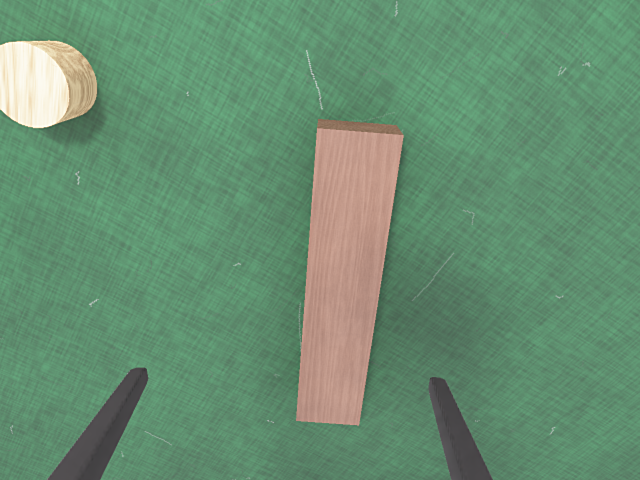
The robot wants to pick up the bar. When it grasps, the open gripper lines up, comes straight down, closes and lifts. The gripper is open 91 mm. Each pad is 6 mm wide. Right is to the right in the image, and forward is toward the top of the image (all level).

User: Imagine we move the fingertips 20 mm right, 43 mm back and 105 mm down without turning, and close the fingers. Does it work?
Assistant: No.

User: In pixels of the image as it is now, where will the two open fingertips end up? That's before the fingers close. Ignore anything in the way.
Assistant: [260, 306] and [418, 311]

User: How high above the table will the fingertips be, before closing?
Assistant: 32 mm
